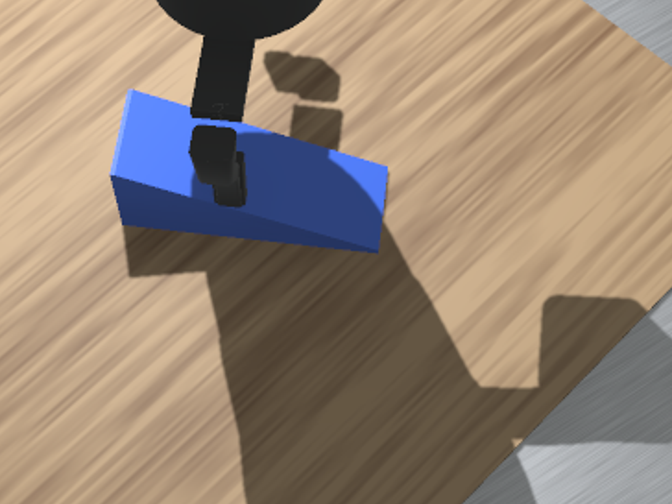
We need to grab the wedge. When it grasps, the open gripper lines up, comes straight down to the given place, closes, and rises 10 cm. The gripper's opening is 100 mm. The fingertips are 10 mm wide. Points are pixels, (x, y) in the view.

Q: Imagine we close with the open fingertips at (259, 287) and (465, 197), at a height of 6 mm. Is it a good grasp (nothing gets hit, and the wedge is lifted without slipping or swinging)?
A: No.
